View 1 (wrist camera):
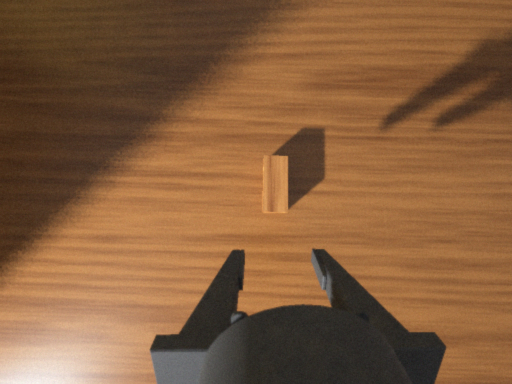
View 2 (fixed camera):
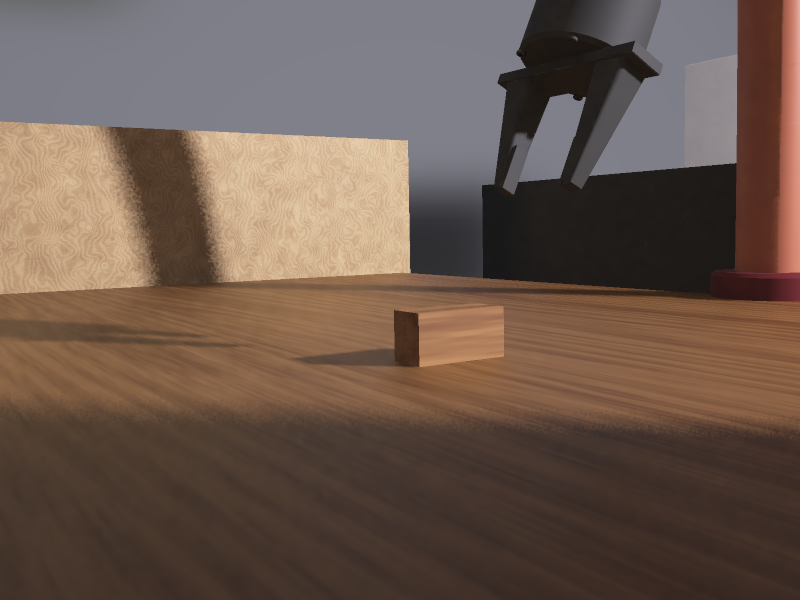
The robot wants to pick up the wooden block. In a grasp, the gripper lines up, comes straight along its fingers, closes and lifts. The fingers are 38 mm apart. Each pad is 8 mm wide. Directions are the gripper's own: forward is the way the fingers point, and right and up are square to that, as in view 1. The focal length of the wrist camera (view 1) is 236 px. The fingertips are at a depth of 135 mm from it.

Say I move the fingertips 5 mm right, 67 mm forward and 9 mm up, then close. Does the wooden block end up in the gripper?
Yes.

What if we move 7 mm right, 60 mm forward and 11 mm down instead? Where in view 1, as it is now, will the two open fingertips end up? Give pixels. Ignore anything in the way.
(256, 225) and (302, 224)

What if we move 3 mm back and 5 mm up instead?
(244, 251) and (313, 250)
